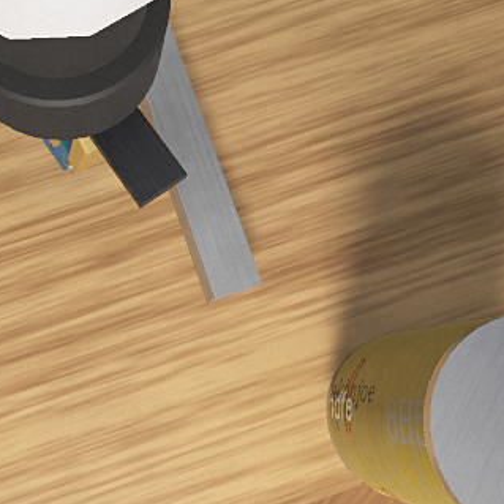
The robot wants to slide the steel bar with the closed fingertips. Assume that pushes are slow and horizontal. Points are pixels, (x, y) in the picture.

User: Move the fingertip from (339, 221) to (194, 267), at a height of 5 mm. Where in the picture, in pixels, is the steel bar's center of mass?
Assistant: (188, 163)

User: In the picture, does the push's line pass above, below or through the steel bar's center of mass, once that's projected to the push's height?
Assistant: Below it

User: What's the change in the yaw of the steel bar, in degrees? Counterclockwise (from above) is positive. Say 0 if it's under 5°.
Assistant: -25
